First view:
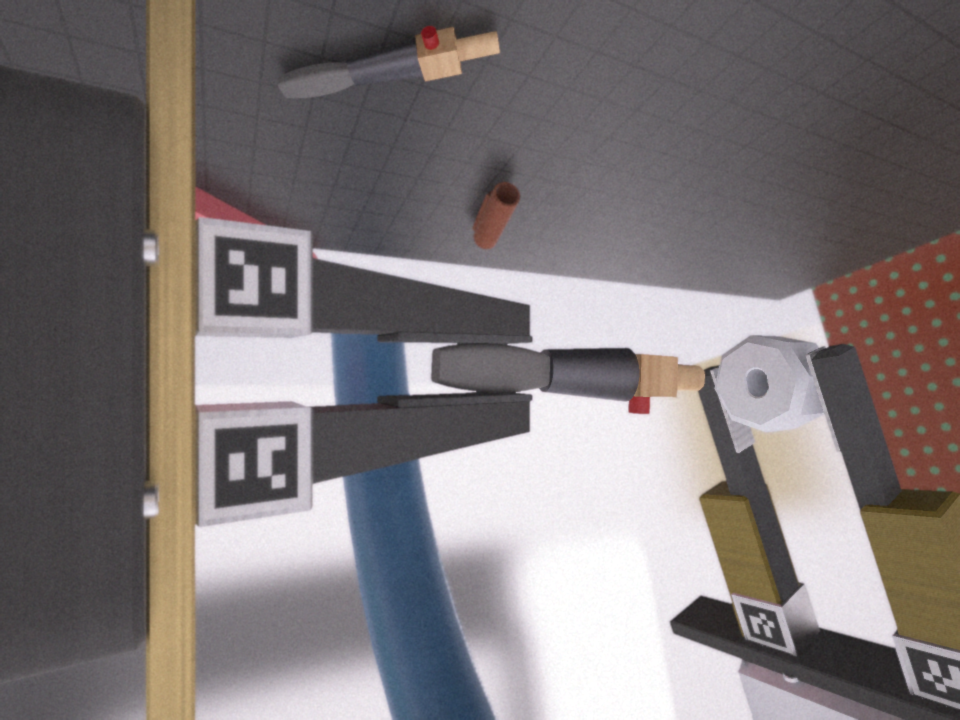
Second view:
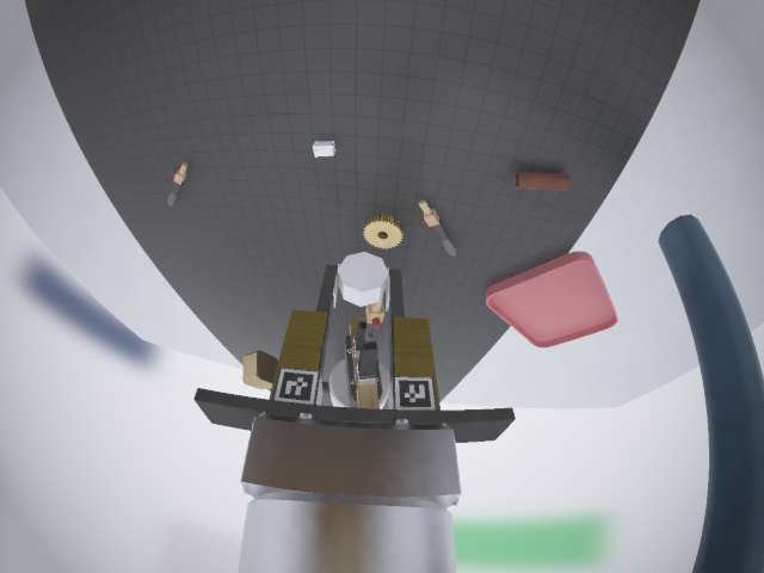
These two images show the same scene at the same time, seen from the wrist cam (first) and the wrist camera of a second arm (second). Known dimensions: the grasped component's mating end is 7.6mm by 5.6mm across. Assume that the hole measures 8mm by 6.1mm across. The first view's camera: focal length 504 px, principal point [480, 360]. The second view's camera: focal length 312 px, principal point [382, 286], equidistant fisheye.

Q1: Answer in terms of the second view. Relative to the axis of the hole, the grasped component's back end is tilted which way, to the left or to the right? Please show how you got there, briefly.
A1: Tip at [378, 294]
50 mm back along its center line: [371, 327]
If it were straight, that would be at [373, 330]
The difference has a component of 2.2 px to the left
At about 1.3 px/mm, that's 2.2 / 1.3 = 1.7 mm
Its back end leans asin(1.7 / 50) = 2° that way, so its tip points to the right
So: left
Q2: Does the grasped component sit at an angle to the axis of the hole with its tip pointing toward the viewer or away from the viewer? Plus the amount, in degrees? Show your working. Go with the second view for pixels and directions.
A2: Tip at [378, 294]
50 mm back along its center line: [371, 327]
If it were straight, that would be at [373, 330]
The difference has a component of 2.7 px away from the viewer
At about 1.15 px/mm, that's 2.7 / 1.15 = 2.3 mm
Its back end leans asin(2.3 / 50) = 3° that way, so its tip points toward the viewer
So: toward, 3°
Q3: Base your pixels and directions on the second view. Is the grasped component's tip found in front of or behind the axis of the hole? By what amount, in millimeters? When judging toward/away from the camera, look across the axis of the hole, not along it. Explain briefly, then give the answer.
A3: The second view: tip at [378, 294], hole at [360, 288]
The first view: tip at [696, 378], hole at [756, 382]
Let g be the gap along the axis, d the offset away from the second view's camera, and s the offset to the right in the second view
s ≈ 11.1 mm
In the second view it looks 3.5 mm out along the axis: 0.57 g - 0.82 d + 0.04 s = 3.5
In the first view it looks -2.2 mm across the axis (down is positive): -0.99 d + 0.13 s = -2.2
Solving: g = 10.7 mm, d = 3.7 mm
So: behind, 3.7 mm
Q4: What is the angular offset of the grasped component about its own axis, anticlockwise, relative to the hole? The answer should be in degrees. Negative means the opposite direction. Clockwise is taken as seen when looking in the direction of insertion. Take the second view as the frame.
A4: -9
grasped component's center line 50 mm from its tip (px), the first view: [566, 371]
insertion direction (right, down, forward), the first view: [0.87, 0.00, 0.50]
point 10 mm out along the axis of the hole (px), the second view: [360, 297]
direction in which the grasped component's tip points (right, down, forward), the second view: [0.12, -0.53, -0.84]
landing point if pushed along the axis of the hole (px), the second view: [380, 285]
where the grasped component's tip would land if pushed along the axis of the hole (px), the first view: [719, 377]
